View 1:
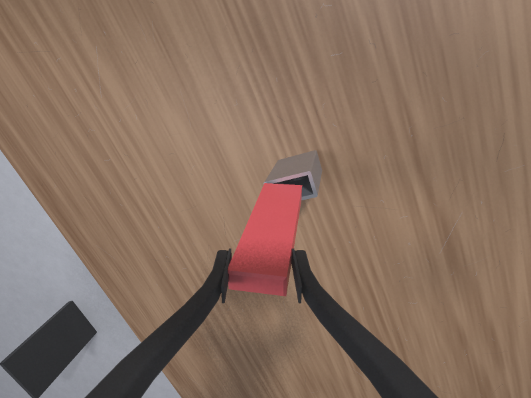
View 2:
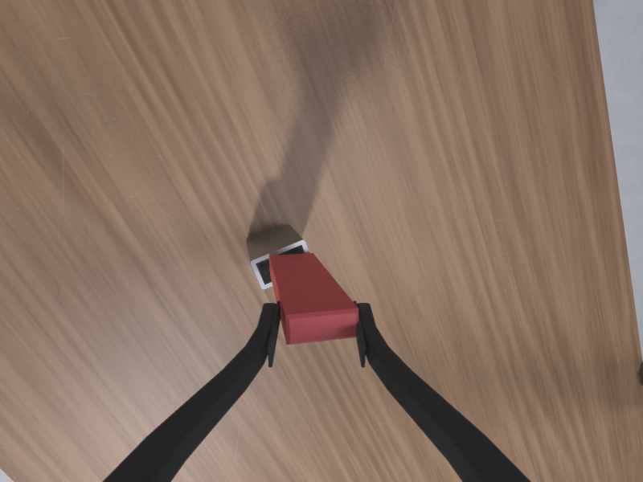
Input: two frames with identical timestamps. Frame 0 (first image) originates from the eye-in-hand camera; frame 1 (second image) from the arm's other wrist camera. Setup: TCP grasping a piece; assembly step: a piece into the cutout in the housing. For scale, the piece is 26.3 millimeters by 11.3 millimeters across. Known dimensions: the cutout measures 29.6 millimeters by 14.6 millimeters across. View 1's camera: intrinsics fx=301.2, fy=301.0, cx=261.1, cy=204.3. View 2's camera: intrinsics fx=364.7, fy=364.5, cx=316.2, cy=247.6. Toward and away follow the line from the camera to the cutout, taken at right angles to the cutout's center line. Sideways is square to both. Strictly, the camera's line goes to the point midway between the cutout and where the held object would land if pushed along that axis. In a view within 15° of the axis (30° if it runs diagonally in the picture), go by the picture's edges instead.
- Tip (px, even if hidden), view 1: (283, 190)
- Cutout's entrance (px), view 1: (290, 189)
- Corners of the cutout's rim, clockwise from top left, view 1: (267, 184), (307, 175), (313, 194), (273, 202)
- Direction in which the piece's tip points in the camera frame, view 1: [0.19, -0.48, 0.86]
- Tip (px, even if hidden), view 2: (291, 263)
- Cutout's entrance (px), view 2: (283, 264)
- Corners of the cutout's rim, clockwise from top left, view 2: (255, 263), (301, 244), (309, 265), (264, 284)
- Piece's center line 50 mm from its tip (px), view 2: (304, 288)
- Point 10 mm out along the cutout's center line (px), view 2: (285, 269)
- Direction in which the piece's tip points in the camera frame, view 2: [-0.19, -0.20, 0.96]
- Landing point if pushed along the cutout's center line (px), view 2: (291, 262)
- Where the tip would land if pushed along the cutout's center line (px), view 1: (283, 190)
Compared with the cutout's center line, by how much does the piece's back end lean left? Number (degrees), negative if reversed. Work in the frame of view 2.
1
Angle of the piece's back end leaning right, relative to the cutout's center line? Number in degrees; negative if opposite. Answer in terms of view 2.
-1
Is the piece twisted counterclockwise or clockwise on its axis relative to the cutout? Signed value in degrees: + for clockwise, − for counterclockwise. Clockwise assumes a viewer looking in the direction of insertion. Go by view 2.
19
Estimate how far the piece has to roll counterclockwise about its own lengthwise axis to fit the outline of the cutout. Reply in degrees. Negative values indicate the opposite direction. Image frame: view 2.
19
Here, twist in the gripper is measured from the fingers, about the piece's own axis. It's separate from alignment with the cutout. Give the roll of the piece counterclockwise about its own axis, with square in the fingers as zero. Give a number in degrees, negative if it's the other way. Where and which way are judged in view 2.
1
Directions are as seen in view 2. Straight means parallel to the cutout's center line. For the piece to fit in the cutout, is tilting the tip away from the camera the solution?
No
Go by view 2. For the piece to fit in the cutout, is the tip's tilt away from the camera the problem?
Yes
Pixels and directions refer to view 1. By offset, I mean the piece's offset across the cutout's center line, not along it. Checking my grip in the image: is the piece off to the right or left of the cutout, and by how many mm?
Left, 4.2 mm
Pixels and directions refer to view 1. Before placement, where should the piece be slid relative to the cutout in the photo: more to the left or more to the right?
It should be slid more to the right.
